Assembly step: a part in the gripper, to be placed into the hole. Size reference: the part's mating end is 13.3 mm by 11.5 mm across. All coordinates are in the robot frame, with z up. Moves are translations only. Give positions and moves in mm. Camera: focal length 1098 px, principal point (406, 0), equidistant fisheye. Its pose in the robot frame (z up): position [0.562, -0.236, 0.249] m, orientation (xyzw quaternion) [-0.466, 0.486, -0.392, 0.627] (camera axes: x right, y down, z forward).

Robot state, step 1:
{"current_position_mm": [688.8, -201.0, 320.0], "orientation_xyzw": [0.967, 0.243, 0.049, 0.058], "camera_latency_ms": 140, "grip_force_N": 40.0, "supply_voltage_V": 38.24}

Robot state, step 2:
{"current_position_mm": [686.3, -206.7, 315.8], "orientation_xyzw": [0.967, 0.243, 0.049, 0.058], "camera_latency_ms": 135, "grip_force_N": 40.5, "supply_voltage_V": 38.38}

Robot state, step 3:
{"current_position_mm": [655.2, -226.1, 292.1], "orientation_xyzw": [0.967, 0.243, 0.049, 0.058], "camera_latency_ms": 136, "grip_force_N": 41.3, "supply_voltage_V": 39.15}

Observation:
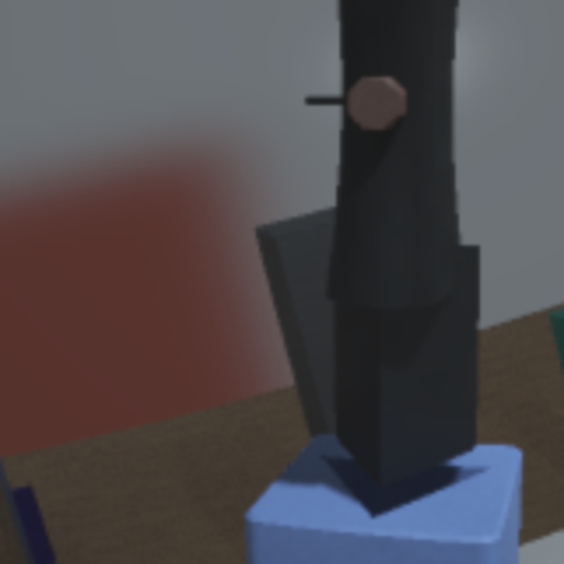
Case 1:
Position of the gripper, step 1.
[688.8, -201.0, 320.0]
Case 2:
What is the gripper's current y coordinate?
-226.1
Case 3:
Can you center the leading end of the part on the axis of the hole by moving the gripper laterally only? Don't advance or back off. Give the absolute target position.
[655.9, -225.8, 292.2]
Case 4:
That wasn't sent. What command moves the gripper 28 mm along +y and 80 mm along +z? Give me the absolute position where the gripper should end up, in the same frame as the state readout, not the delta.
[655.2, -198.1, 372.1]
